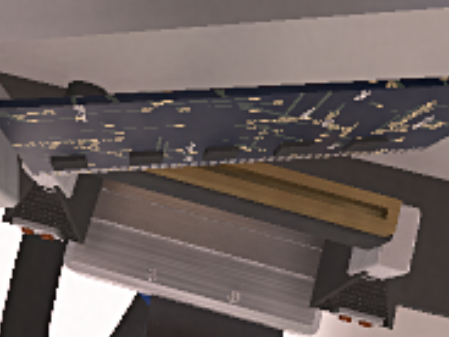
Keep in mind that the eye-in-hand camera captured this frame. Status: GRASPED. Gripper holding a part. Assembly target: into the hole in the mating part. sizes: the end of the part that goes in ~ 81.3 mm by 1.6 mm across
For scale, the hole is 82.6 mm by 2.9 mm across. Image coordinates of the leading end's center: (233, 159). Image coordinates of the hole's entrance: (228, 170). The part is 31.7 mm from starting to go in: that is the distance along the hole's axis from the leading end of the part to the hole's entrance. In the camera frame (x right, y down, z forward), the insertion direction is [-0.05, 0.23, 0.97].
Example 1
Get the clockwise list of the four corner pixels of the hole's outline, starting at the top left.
(74, 122), (386, 207), (384, 219), (71, 133)
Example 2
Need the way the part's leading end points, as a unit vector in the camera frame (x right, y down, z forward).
[-0.12, 0.20, 0.97]
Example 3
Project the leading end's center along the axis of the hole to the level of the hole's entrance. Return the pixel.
(223, 188)
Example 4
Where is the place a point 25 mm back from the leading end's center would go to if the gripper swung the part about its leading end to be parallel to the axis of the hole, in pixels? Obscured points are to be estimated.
(244, 127)
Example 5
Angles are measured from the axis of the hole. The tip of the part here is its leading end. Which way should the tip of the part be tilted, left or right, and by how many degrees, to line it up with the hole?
Right, 4 degrees
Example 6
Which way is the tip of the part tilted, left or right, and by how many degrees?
Left, 4 degrees
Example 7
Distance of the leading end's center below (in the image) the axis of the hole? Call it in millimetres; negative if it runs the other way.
+4.6
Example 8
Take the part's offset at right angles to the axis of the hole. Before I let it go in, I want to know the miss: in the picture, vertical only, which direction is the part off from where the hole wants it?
Down
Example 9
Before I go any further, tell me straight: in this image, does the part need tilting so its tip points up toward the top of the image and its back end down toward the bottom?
No
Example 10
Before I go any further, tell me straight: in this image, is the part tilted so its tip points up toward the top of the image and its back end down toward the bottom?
Yes
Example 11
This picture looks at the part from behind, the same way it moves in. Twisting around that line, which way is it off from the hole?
Counterclockwise.
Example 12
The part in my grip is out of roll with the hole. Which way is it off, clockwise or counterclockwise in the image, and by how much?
Counterclockwise, by 20°.
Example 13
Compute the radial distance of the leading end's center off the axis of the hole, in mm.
4.8
